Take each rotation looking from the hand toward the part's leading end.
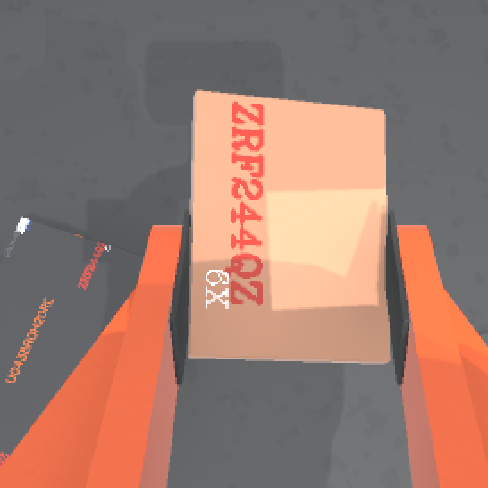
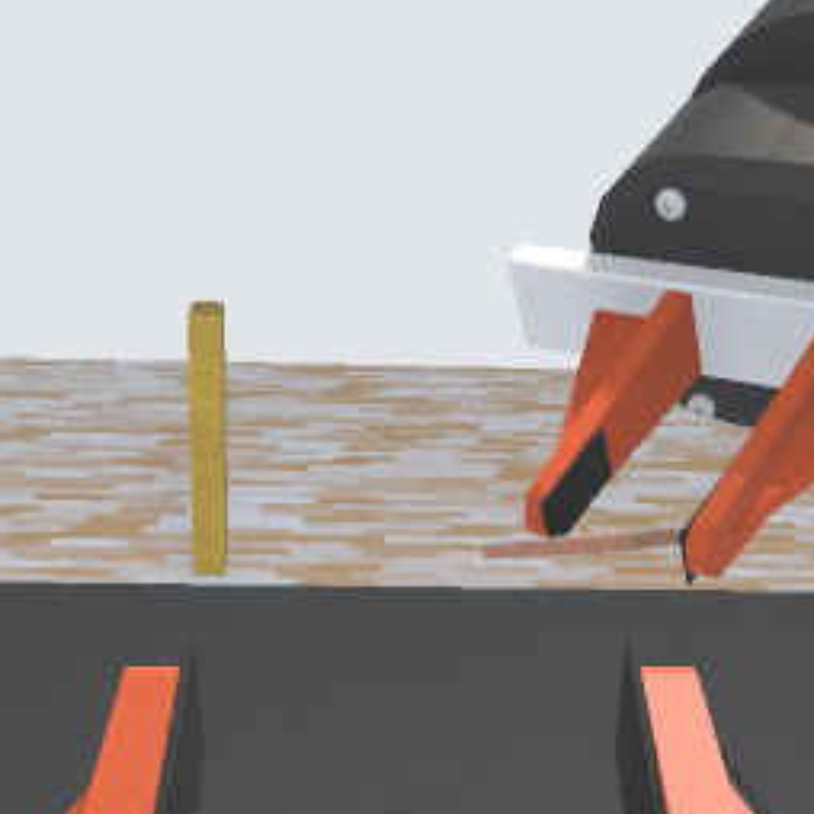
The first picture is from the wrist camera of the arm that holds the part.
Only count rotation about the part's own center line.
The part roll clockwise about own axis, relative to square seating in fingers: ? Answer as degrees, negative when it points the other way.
+15
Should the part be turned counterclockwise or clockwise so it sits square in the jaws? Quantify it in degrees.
counterclockwise, 15°
